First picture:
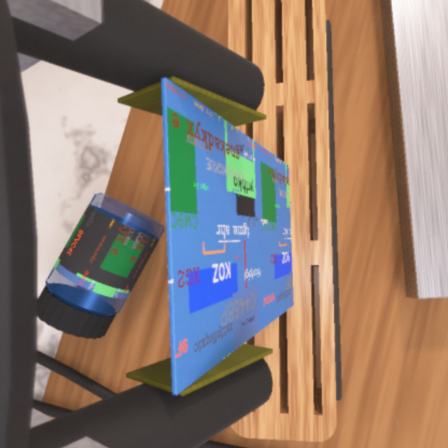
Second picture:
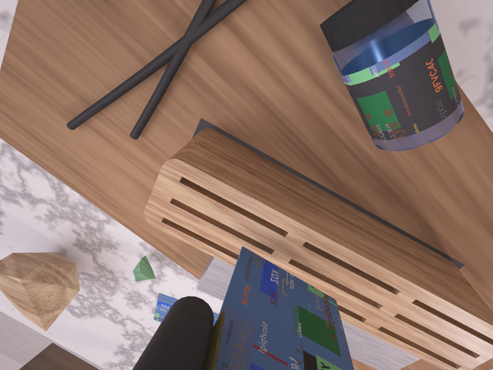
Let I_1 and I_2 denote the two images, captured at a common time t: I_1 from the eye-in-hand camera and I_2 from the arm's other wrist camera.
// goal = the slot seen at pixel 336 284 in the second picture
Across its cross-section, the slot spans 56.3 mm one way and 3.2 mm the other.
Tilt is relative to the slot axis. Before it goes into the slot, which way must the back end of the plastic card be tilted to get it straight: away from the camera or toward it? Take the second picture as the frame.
The back end must be tilted 10° away from the camera.
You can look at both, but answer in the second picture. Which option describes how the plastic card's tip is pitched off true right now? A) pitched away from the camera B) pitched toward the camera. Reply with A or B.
A
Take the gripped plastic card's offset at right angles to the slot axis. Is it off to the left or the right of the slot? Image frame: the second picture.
left
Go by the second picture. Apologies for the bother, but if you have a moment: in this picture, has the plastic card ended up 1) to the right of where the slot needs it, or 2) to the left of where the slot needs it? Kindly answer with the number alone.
2
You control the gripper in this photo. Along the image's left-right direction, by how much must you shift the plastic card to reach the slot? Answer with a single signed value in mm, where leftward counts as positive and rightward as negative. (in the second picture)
-22.8 mm
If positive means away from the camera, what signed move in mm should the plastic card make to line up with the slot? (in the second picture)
+13.6 mm
